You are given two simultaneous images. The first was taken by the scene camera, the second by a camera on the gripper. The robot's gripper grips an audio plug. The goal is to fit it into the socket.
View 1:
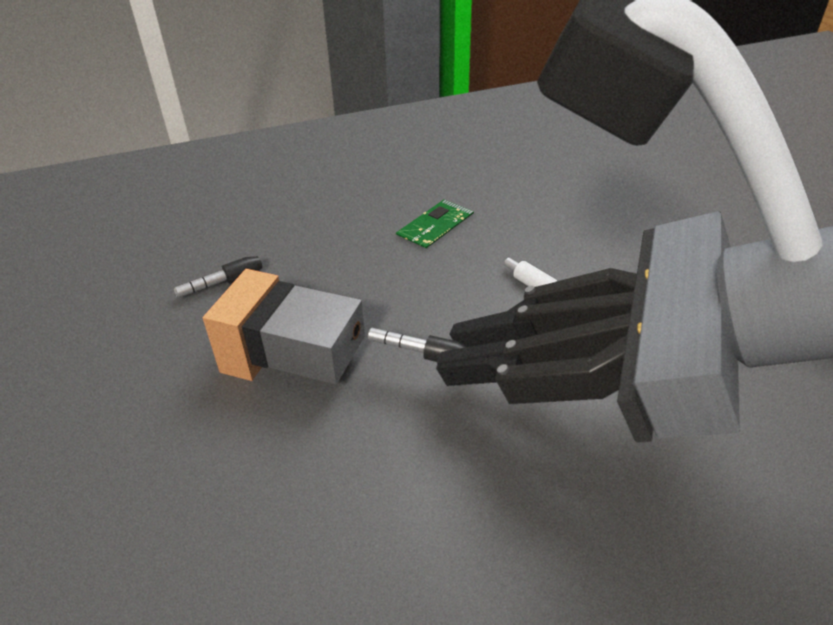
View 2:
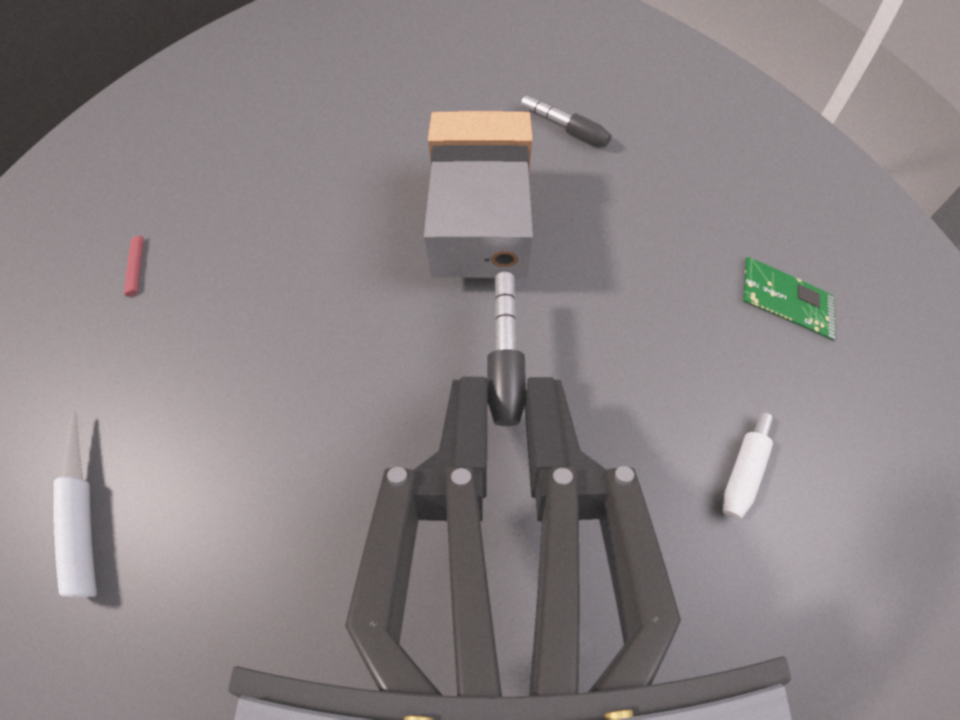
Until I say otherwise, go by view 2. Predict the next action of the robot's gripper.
It's lined up and straight, so push it straight in.

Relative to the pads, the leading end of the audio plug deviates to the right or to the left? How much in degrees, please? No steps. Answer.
0.0°
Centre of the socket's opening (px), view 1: (356, 330)
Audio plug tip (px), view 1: (369, 333)
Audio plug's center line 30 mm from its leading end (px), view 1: (427, 347)
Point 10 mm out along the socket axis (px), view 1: (375, 334)
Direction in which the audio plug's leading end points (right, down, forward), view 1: [-0.94, -0.21, 0.26]
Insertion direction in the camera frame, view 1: [-0.94, -0.20, 0.26]
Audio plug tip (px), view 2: (504, 275)
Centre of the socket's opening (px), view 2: (504, 259)
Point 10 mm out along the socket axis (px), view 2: (504, 283)
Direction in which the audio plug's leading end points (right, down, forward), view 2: [0.01, -0.92, 0.39]
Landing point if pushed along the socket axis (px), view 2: (504, 259)
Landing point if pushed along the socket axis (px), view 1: (356, 330)
